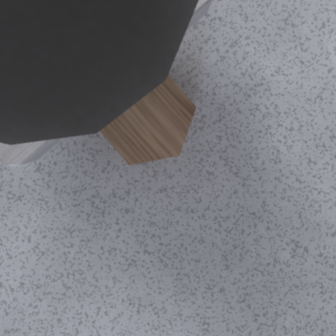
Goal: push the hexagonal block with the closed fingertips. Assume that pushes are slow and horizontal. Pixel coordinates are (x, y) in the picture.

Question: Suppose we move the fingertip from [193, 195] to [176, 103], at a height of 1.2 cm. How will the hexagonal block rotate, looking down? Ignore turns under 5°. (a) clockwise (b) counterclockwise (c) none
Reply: b
